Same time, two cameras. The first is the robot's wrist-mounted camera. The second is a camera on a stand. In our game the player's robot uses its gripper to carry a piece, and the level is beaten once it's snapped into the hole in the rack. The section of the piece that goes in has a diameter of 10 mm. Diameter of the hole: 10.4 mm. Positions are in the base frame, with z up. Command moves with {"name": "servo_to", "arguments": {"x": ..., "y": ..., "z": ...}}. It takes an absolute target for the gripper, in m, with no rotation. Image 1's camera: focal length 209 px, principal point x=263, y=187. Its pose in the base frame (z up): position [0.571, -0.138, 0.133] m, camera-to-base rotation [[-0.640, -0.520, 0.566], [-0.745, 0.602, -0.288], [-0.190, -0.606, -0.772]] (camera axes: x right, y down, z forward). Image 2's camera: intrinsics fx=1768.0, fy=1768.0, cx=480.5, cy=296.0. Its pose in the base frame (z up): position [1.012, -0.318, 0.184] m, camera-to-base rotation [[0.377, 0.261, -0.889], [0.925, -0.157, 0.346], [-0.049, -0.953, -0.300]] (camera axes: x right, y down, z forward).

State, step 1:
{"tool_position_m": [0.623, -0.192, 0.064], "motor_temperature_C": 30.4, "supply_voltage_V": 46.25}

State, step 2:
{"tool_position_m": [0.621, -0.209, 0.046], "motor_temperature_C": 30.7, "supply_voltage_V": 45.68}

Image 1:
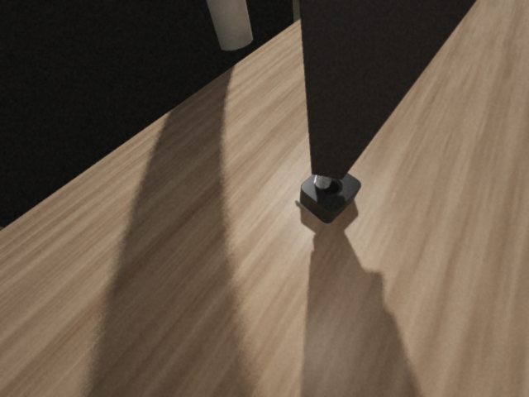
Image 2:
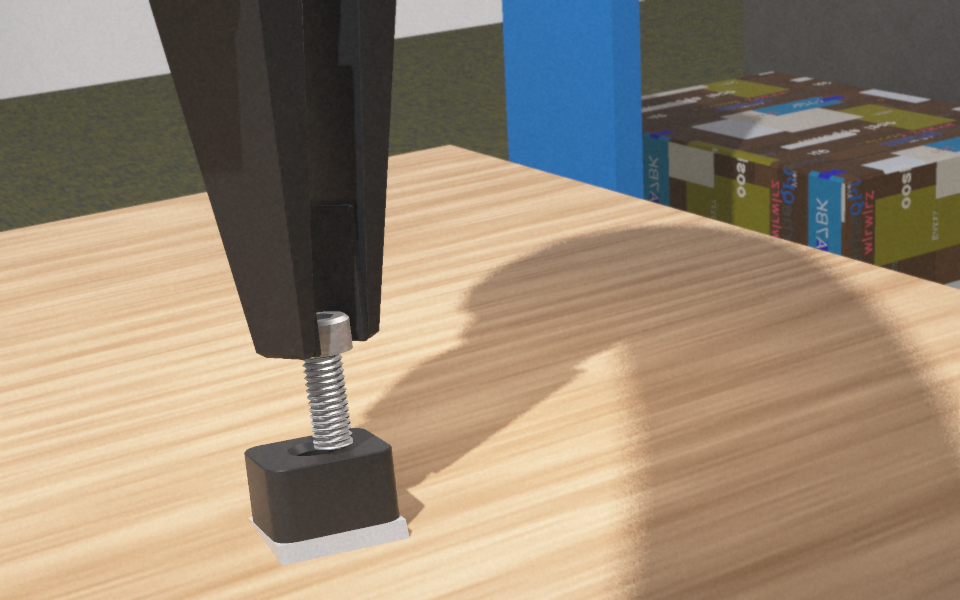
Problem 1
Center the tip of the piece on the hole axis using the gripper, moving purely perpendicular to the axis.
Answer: {"name": "servo_to", "arguments": {"x": 0.616, "y": -0.212, "z": 0.045}}
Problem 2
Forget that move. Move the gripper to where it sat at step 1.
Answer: {"name": "servo_to", "arguments": {"x": 0.623, "y": -0.192, "z": 0.064}}
